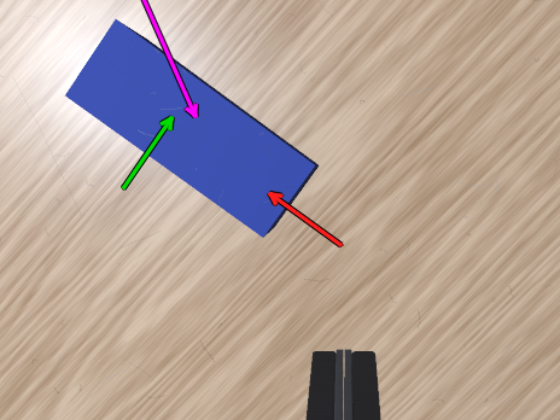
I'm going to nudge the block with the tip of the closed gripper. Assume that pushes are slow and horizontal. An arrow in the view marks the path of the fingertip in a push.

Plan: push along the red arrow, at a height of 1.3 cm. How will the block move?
It slides along with almost no turn.
